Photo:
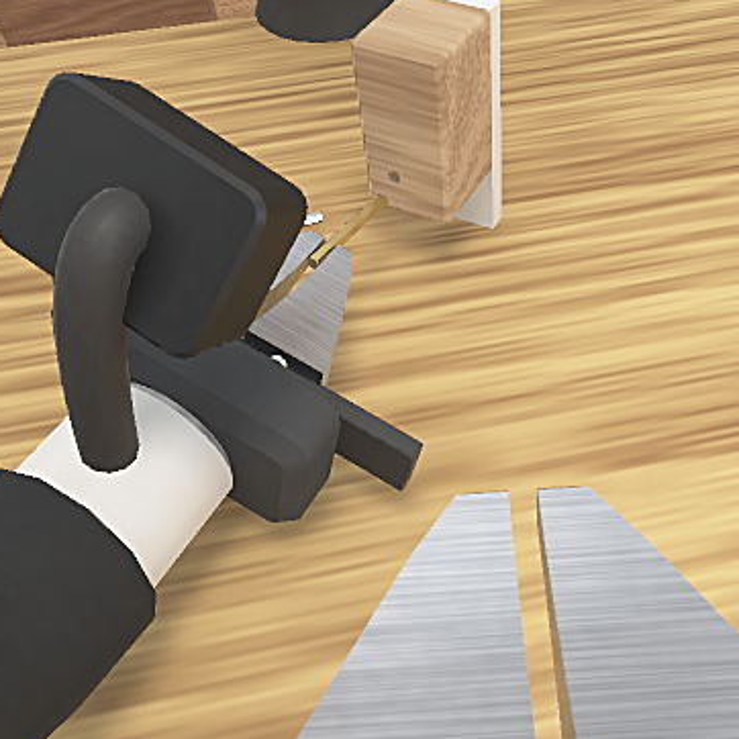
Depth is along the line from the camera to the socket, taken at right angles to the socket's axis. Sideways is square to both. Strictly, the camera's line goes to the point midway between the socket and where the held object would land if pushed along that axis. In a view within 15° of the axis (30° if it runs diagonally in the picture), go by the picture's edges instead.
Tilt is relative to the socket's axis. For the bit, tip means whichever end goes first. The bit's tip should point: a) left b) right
a

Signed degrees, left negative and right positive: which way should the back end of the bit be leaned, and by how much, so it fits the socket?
+4.2°

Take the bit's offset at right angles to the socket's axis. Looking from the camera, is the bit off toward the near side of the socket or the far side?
Far side

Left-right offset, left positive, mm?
-2.1 mm

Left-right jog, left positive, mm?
2.1 mm

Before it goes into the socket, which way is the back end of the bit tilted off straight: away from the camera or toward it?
The back end is tilted 6.8° toward the camera.
